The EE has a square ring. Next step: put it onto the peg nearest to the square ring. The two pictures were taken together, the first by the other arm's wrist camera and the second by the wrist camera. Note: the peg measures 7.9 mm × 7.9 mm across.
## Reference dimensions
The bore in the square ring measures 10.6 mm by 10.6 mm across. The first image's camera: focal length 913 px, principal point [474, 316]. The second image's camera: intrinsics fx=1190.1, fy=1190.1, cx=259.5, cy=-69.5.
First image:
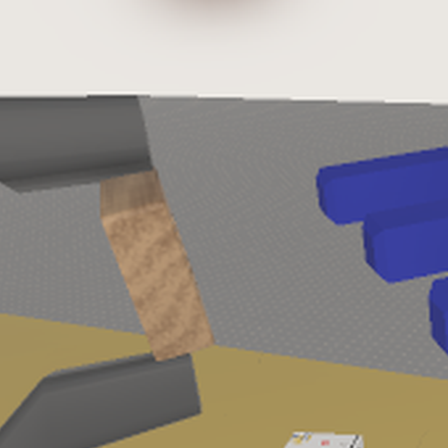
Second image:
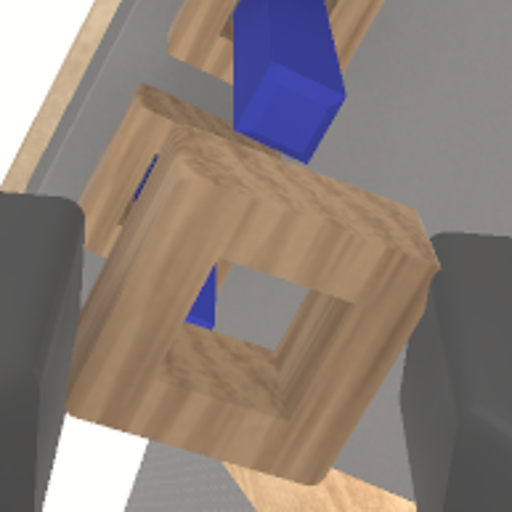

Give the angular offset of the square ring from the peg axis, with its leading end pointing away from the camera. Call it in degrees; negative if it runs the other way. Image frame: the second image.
-5
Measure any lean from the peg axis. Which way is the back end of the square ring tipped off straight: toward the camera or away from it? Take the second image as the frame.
The back end is tipped away from the camera.
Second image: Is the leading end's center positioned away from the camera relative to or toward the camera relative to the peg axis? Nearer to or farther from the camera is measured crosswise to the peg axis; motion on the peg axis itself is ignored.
away
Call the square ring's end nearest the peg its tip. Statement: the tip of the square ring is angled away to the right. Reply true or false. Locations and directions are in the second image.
false
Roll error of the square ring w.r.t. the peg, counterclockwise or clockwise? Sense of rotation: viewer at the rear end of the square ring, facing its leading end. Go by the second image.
counterclockwise
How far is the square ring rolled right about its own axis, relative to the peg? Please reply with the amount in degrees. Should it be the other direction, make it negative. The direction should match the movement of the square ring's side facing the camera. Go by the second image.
-2
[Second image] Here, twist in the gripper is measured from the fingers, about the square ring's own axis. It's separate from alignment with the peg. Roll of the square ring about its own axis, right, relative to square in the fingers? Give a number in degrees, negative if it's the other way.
21
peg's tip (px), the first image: [369, 250]
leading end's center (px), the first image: [184, 252]
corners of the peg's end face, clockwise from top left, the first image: [361, 226], [372, 238], [376, 273], [365, 261]
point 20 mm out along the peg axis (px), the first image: [224, 279]
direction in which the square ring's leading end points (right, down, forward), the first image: [0.91, -0.32, 0.25]
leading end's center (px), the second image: [242, 275]
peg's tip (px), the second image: [290, 119]
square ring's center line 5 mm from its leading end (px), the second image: [250, 318]
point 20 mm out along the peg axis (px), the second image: [303, 227]
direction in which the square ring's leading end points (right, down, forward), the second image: [-0.12, -0.33, 0.93]
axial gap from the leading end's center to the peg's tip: 24 mm
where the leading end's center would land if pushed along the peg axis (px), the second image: [240, 136]
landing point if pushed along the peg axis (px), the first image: [359, 219]
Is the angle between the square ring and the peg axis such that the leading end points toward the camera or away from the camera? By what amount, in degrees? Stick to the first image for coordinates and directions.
4° toward
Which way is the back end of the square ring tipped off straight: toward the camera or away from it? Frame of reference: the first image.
The back end is tipped away from the camera.
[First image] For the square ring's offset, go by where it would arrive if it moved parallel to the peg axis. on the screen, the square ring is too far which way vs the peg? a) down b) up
b
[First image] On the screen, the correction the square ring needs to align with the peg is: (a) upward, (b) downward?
(b) downward
